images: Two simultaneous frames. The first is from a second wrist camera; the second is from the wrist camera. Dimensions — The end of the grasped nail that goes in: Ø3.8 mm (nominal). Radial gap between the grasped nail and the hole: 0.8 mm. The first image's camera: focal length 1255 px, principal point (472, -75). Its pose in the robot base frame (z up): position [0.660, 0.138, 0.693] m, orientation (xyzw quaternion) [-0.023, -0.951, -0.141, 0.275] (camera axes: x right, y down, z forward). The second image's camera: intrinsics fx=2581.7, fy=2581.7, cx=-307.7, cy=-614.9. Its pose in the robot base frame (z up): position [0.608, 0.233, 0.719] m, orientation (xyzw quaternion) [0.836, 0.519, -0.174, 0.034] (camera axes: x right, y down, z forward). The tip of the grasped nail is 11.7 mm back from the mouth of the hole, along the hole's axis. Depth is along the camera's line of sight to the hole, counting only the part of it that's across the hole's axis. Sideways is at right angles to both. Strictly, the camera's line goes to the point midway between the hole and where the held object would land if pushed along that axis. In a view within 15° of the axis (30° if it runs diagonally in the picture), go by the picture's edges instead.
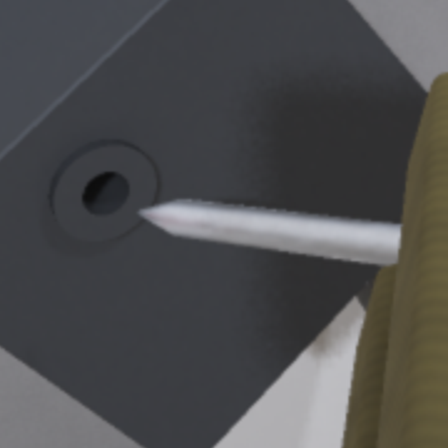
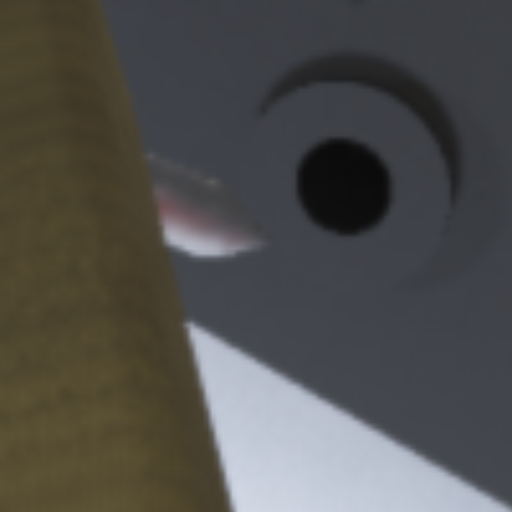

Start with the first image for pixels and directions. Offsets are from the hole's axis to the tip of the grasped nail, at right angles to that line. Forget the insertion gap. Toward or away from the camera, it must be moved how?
Away from the camera

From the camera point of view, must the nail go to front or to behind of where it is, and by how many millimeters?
To behind, 3 mm

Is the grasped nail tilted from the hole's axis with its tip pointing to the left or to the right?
Left

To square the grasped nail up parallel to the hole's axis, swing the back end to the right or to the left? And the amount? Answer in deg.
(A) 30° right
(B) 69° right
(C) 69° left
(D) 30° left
D
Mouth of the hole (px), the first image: (106, 193)
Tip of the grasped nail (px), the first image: (140, 212)
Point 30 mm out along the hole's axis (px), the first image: (199, 330)
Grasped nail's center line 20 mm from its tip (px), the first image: (287, 231)
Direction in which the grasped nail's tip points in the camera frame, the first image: [-0.85, 0.03, 0.52]
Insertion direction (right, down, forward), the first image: [-0.53, -0.26, 0.81]
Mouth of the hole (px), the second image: (343, 186)
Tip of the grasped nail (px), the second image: (264, 240)
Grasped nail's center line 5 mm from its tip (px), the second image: (216, 221)
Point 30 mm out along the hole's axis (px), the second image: (285, 294)
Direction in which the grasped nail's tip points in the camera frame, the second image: [0.64, 0.41, 0.65]
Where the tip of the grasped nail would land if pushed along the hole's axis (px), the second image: (288, 202)
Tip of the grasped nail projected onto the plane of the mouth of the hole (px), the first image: (107, 166)

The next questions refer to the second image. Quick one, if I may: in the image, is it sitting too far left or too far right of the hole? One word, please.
left

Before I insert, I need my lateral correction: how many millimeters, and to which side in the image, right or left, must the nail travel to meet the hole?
3 mm, right
